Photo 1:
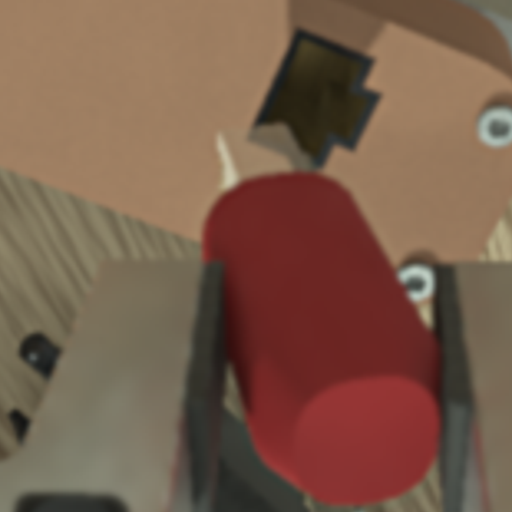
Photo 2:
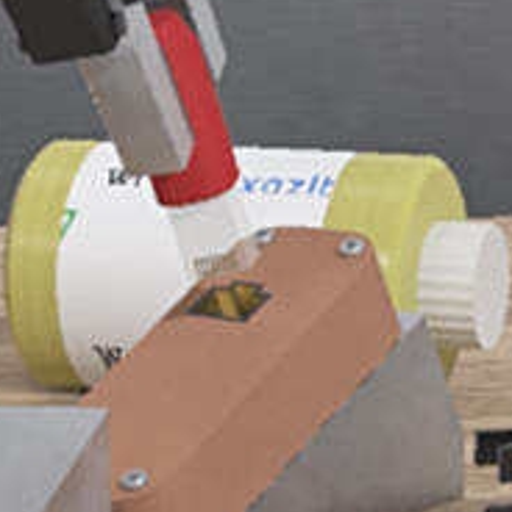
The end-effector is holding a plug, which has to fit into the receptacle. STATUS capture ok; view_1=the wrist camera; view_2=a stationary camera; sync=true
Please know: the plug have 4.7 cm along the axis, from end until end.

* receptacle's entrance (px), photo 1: (310, 100)
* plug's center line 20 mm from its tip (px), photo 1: (292, 271)
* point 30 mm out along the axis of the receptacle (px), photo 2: (177, 166)

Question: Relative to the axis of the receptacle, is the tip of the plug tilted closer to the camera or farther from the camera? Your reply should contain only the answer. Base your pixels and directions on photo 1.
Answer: farther

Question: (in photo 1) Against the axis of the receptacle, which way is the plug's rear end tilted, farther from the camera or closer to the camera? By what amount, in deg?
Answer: 4° closer
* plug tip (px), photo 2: (224, 268)
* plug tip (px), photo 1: (252, 180)
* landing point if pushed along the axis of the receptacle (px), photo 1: (257, 134)

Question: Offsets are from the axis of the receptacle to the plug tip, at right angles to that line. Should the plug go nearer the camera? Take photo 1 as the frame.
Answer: Yes

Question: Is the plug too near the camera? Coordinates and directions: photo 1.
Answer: No
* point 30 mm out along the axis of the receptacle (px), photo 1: (306, 238)

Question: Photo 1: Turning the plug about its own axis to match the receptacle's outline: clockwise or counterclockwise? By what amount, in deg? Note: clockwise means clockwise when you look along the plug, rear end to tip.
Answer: 24° clockwise

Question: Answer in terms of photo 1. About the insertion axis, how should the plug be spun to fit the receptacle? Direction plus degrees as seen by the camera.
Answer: CW 24°
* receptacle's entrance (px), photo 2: (229, 304)
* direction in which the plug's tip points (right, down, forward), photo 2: [0.29, 0.89, 0.34]
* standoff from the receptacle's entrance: 11.0 mm

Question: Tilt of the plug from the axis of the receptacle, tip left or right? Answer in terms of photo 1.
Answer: left

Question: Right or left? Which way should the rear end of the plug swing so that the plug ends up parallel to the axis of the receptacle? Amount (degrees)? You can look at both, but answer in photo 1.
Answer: 12° left
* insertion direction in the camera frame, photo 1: [0.02, -0.48, 0.88]
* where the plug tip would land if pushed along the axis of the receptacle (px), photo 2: (243, 319)
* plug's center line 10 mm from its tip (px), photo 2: (208, 217)

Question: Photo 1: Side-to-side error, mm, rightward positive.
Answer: -5.2 mm

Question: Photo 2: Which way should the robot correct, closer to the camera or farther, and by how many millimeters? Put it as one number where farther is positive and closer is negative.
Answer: +6.6 mm
